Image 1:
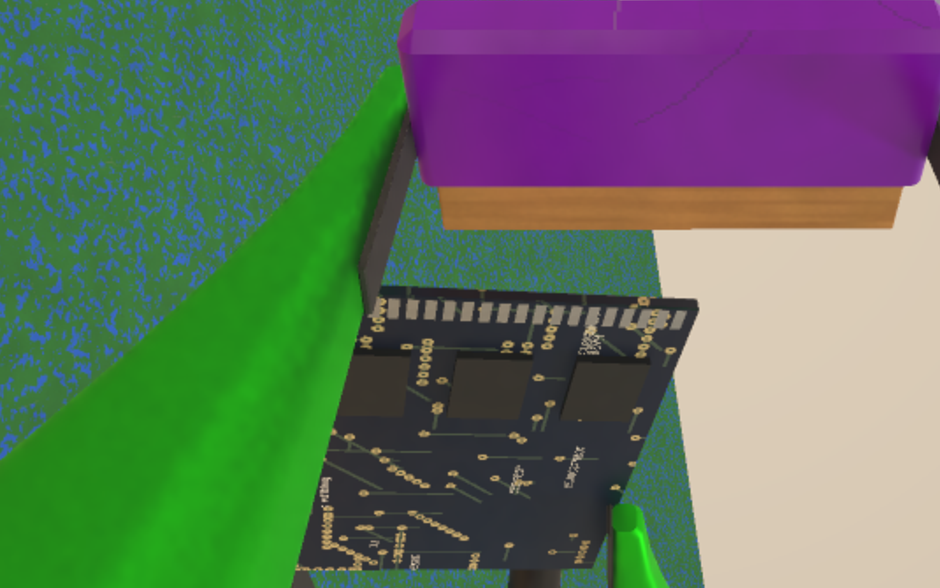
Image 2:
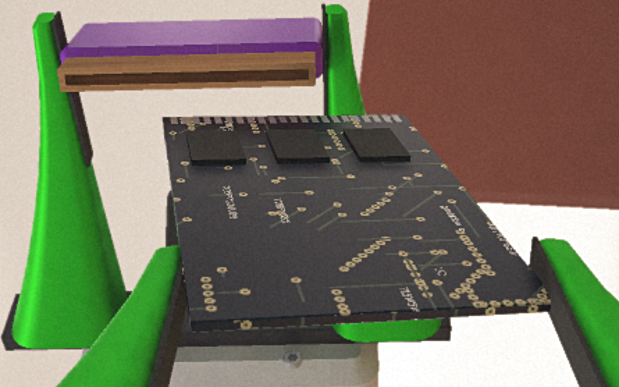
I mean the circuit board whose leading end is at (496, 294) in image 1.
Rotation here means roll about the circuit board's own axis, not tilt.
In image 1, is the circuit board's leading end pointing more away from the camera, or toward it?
Toward
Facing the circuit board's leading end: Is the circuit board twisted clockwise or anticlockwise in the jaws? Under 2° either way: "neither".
Anticlockwise
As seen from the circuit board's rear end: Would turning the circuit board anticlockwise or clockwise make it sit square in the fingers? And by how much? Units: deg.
5° anticlockwise
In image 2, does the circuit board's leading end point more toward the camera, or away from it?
Away
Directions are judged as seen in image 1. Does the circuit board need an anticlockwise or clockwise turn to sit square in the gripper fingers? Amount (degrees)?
5° clockwise
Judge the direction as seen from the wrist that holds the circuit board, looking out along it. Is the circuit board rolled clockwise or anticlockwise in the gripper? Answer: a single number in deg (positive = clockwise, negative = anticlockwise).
+5
